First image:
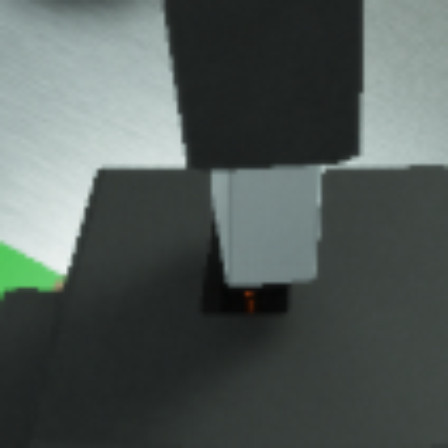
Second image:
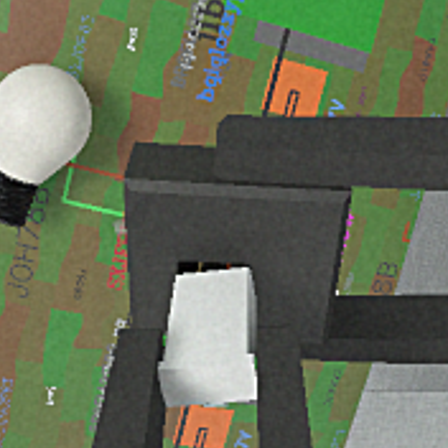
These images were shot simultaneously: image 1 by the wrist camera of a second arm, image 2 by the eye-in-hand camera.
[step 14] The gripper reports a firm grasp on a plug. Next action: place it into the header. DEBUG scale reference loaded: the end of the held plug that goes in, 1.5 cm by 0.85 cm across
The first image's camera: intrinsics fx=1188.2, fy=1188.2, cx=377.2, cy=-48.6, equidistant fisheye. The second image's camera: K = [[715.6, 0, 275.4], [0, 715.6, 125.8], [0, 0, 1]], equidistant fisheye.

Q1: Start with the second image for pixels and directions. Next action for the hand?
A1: Swing the plug's back end 5° further from the camera, pivoting on its tip. Roll it 11° clockwise, as seen from its back end. Shift the plug 0.7 mm to the left and 1.6 mm further from the camera. Then slide it straight in.
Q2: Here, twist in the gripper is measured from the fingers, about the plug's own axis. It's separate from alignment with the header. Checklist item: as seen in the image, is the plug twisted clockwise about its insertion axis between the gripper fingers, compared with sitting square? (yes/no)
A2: No
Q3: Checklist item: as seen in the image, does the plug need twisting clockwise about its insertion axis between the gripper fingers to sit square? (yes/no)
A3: Yes
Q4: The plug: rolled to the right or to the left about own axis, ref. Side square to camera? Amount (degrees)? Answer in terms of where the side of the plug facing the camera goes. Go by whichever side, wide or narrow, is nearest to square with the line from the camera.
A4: left, 13°
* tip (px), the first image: (261, 234)
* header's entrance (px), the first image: (249, 263)
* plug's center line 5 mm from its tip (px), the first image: (262, 195)
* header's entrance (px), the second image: (213, 278)
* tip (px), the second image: (215, 287)
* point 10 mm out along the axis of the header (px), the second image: (210, 311)
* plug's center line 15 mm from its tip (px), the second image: (212, 335)
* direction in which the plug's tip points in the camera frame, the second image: [-0.02, -0.40, 0.92]
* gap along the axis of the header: 4.5 mm
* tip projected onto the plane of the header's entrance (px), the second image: (217, 273)
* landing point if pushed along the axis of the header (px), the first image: (264, 268)
